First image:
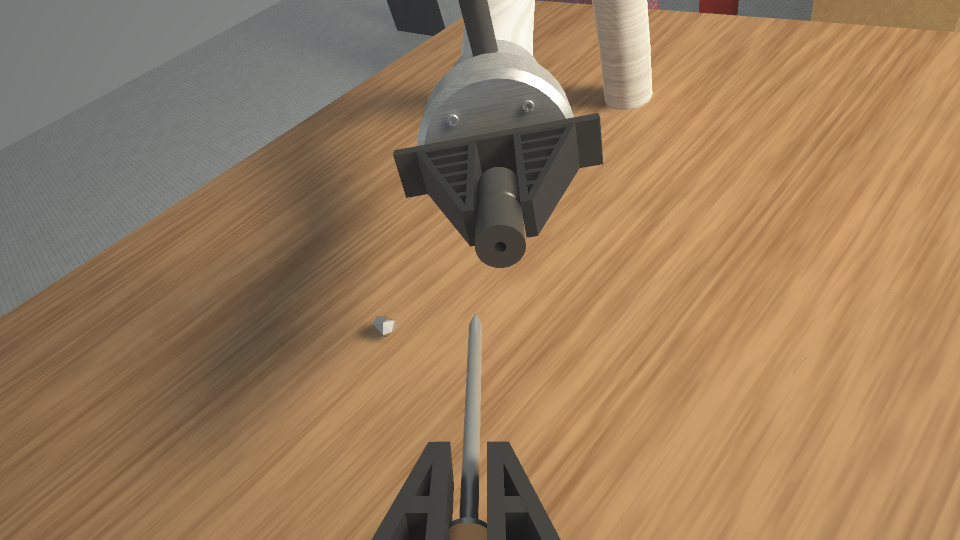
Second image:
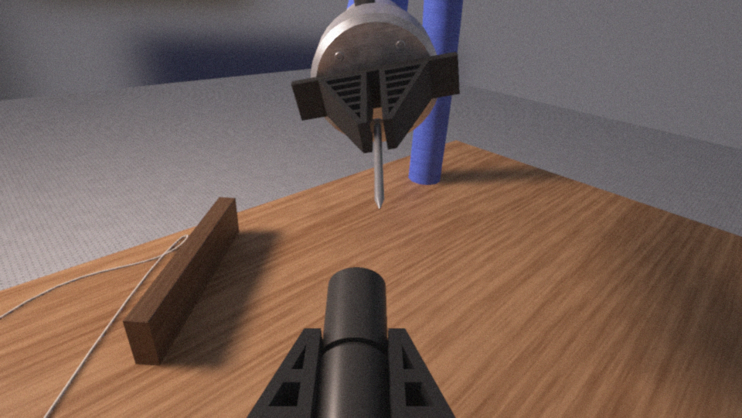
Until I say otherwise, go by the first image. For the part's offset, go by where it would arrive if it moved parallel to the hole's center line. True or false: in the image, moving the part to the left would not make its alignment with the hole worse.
False
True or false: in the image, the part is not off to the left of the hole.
False
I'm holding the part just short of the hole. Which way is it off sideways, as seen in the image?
Left.
